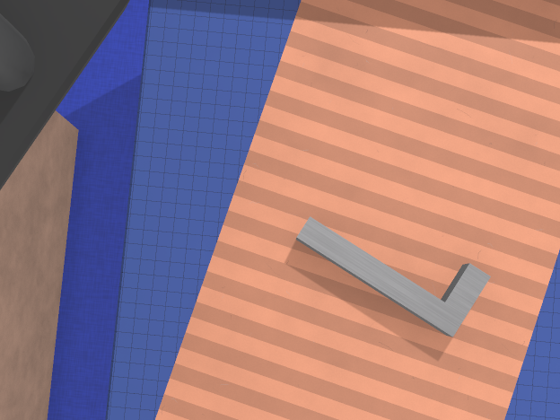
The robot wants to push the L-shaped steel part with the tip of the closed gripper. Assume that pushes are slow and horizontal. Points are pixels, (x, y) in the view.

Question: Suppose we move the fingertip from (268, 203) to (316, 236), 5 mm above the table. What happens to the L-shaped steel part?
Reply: It slides along with almost no turn.
